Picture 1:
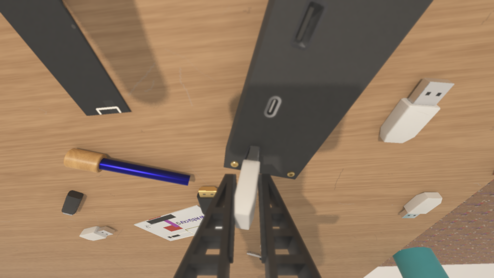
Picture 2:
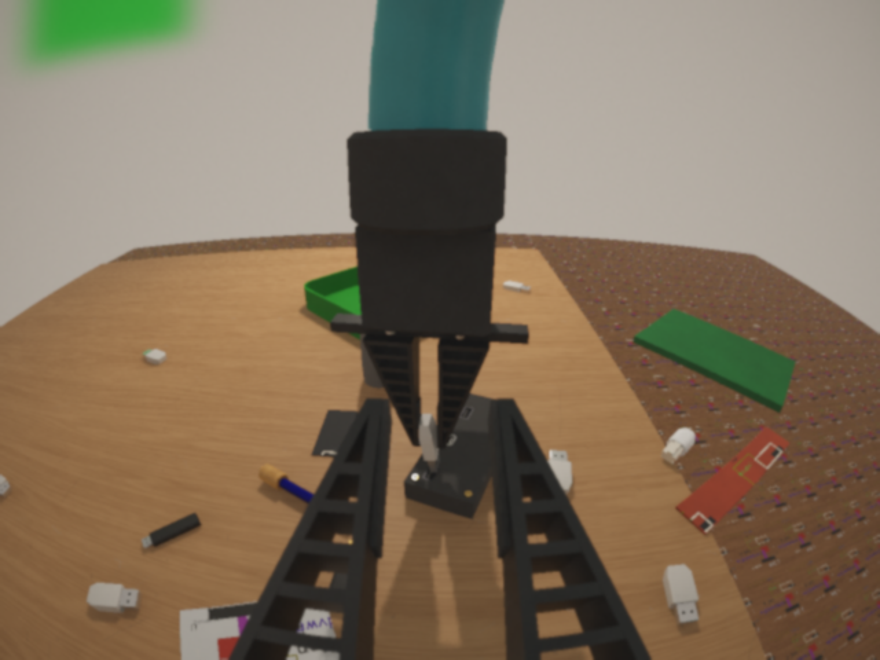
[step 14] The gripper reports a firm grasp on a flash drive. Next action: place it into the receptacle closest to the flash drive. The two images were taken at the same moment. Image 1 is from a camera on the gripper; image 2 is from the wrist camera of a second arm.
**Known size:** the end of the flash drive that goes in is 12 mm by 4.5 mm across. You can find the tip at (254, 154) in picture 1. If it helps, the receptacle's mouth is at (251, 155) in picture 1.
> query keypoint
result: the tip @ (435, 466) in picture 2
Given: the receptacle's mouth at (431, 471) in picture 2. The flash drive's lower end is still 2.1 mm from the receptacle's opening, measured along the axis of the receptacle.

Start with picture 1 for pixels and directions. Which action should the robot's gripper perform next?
Tilt the flash drive's back end 9° right and 3° farther from the camera, pivoting on its tip. Twist it 16° clockwise, as seen from its back end. Move the flash drive 2 mm left and 3 mm farther from the camera. Then guide it straight in.
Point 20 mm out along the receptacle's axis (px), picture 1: (251, 186)
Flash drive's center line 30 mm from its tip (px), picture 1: (245, 204)
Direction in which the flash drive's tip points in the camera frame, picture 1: [0.16, -0.65, 0.74]
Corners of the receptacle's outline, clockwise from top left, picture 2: (432, 464), (439, 466), (431, 479), (424, 477)
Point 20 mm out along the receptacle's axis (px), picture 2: (431, 449)
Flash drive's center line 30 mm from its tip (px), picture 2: (427, 429)
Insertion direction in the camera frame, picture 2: [-0.01, 0.89, 0.46]
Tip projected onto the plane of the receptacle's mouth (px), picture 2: (435, 468)
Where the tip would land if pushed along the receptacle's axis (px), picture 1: (254, 151)
